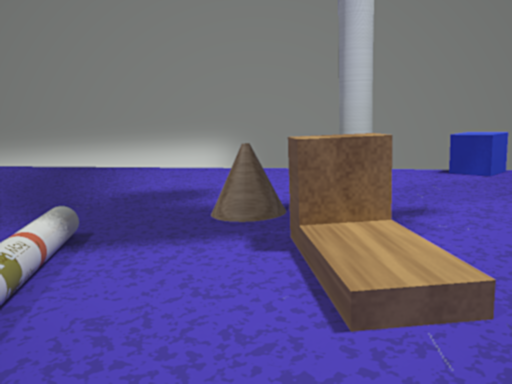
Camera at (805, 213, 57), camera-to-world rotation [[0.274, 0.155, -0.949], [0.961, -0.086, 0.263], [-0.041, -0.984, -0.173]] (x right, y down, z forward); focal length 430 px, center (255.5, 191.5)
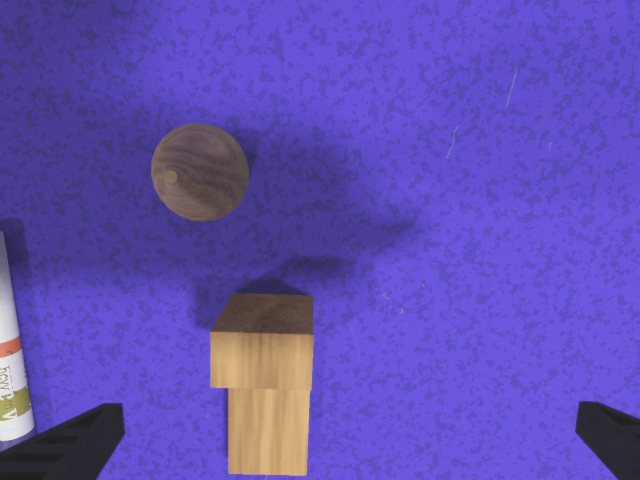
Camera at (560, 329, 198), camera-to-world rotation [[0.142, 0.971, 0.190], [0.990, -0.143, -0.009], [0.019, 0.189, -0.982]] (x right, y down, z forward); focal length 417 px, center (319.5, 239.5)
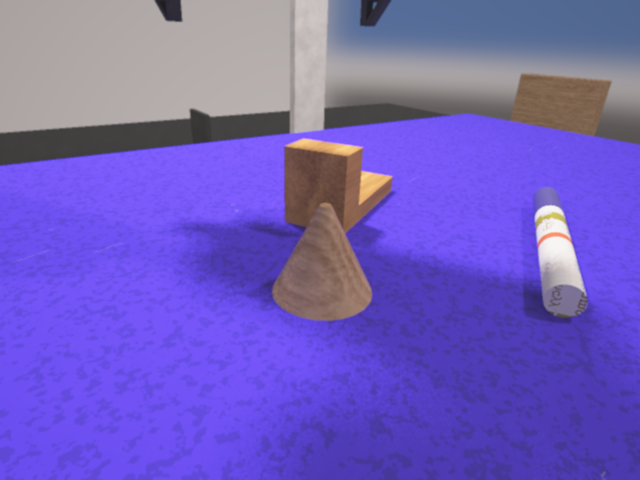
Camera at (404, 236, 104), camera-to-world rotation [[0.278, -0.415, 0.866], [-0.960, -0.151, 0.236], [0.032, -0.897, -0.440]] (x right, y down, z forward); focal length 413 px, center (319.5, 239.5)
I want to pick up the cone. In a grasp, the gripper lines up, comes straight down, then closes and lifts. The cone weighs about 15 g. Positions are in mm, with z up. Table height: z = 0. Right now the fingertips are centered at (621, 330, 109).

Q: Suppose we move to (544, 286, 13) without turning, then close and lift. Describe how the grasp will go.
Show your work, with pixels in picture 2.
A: Open fingertips: (81, 134) and (333, 137)
Their height above the table: 13 mm
Way in: clear.
The fingers overlap it by 9 mm from their tips.
They only catch its edge, so the first finger pushes it aside.
Answer: A finger catches its edge, and pushes it aside.

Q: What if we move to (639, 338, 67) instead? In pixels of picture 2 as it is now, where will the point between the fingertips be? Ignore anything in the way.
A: (371, 386)

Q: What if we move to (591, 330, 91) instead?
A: (331, 274)

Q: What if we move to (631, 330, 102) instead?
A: (355, 434)

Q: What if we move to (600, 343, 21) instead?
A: (357, 246)

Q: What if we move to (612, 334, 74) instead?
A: (352, 322)

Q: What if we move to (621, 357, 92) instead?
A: (441, 366)
